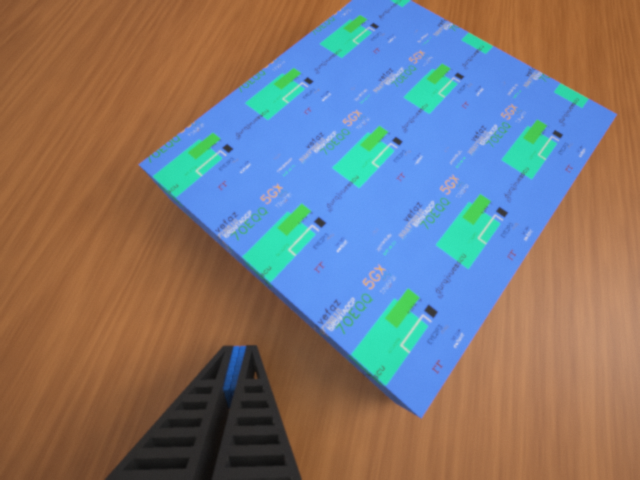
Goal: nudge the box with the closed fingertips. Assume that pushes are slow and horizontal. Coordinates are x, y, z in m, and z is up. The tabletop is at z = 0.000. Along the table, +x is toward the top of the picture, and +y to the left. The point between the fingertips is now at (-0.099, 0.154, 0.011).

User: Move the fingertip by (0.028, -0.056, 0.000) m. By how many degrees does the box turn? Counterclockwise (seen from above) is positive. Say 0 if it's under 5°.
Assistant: 12

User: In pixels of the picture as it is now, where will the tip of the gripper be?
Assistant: (368, 292)
